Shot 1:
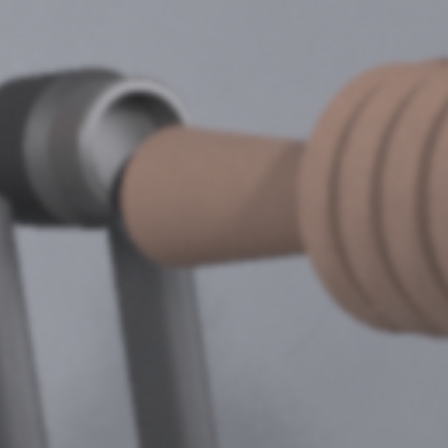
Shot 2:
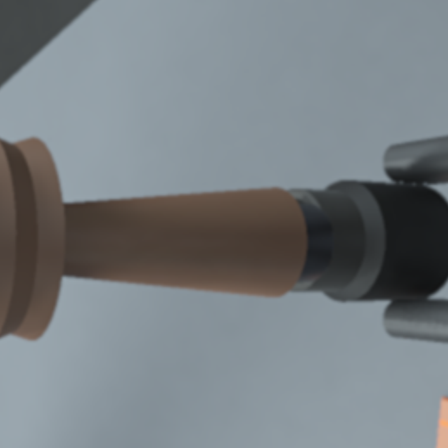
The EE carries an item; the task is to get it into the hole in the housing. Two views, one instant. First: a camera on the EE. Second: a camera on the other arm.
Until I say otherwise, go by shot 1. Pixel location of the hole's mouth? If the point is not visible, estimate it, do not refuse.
(141, 146)

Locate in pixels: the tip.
(150, 197)

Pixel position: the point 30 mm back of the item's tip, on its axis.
(349, 198)

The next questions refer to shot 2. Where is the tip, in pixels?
(310, 243)

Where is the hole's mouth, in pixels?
(291, 240)

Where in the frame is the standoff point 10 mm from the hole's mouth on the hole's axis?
(226, 239)

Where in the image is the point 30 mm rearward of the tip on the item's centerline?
(89, 240)

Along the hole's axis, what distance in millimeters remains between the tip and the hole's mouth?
1 mm

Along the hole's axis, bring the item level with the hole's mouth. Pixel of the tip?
(314, 243)

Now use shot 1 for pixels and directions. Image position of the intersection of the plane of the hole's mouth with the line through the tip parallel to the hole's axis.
(146, 197)

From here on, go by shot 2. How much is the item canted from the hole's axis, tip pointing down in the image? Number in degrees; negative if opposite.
0

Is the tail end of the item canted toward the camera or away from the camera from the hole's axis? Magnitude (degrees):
0°

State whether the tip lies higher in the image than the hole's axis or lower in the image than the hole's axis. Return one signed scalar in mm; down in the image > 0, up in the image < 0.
0

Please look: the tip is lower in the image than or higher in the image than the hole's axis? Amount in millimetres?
0 mm
